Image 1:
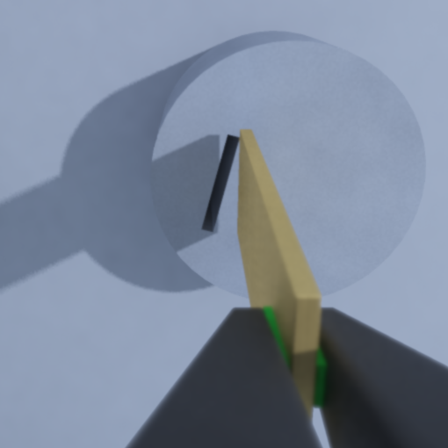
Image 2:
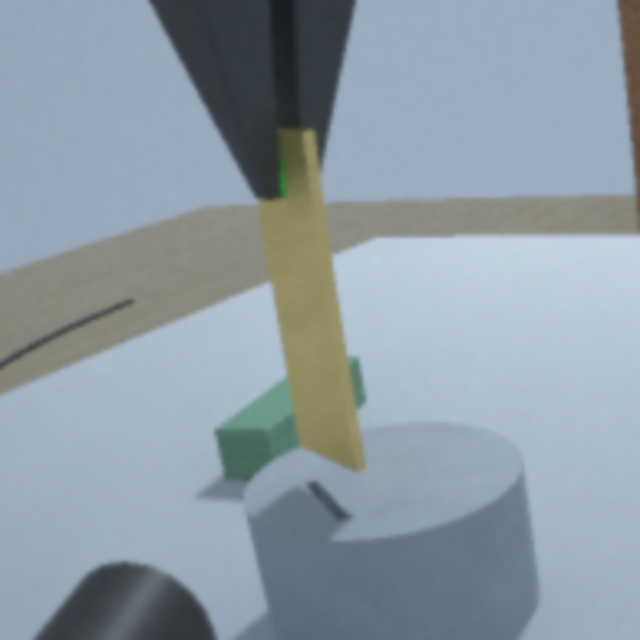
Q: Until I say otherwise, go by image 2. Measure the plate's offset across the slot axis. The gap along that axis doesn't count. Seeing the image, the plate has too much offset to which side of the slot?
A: The right
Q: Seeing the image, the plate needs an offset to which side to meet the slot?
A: The left
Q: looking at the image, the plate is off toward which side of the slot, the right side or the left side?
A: the right side
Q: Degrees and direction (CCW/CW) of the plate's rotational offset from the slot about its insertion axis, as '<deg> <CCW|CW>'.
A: 14 CCW
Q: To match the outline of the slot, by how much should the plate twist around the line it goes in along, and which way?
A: Clockwise, 14°.
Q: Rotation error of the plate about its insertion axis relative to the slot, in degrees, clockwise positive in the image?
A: -14
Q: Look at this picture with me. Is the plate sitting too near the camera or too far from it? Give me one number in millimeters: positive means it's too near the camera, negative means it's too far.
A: -6.3 mm
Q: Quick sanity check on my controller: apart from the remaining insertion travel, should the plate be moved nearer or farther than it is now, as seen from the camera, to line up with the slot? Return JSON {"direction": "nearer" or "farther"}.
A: {"direction": "nearer"}
